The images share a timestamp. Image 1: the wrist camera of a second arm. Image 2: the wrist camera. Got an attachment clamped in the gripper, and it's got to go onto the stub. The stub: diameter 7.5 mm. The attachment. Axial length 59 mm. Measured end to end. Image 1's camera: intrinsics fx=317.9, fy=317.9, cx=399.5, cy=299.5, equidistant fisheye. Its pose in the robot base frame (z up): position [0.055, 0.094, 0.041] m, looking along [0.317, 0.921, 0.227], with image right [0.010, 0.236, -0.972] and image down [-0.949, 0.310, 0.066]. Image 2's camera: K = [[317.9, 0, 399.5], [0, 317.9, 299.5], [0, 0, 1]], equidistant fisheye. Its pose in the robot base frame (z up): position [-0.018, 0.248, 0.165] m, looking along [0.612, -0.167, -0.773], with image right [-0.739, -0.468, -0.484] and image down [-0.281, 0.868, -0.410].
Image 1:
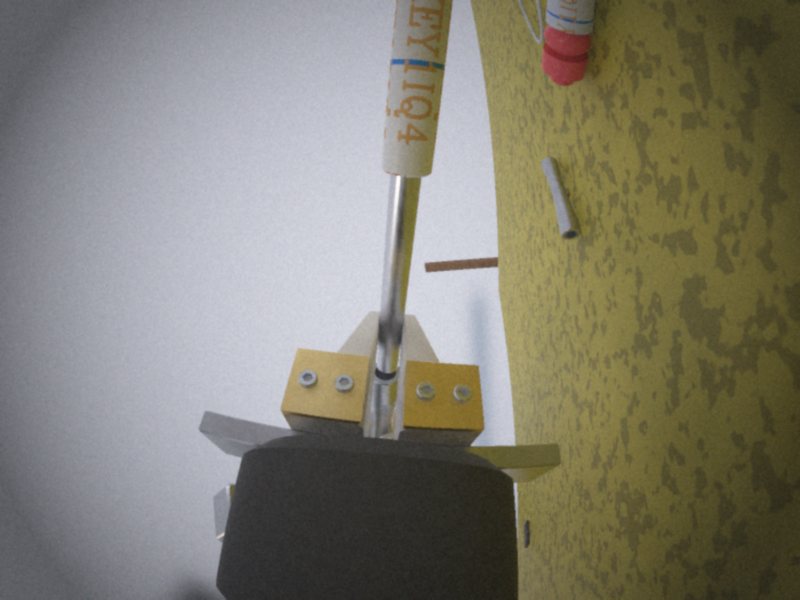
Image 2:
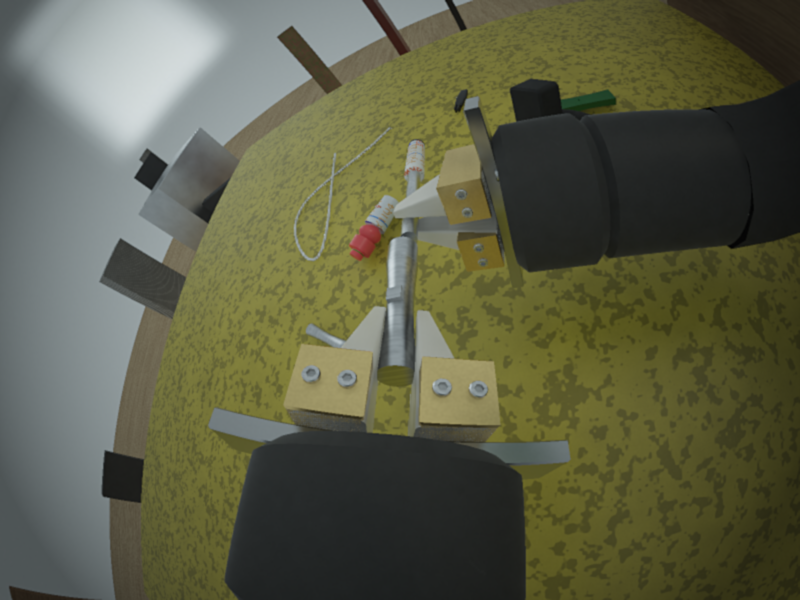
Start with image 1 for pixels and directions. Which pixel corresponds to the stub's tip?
x=387, y=364
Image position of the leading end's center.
x=385, y=372
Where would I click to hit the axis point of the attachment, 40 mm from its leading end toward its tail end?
x=381, y=429
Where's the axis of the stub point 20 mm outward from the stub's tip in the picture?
x=384, y=397
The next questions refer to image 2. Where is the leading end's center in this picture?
x=403, y=248
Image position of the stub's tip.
x=408, y=238
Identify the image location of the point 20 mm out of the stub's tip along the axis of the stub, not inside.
x=406, y=269
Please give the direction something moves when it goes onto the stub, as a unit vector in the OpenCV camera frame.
[0.07, -0.72, 0.69]
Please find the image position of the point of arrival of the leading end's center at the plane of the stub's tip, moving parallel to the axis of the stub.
x=404, y=239
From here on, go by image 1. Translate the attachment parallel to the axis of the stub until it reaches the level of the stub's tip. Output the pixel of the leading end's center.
x=386, y=360
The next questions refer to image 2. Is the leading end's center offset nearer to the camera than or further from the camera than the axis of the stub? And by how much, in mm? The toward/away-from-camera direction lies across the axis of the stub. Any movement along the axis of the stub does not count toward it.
Further, 1 mm
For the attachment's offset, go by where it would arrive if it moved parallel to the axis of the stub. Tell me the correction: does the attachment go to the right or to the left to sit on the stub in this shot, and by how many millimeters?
To the right, 2 millimeters
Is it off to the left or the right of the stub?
left
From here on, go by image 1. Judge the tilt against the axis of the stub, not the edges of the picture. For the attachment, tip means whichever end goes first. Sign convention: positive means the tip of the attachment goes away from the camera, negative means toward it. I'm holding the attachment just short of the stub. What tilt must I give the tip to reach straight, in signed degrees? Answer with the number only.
-2
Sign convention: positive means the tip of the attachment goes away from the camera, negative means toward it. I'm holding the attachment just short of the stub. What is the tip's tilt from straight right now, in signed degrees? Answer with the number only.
2
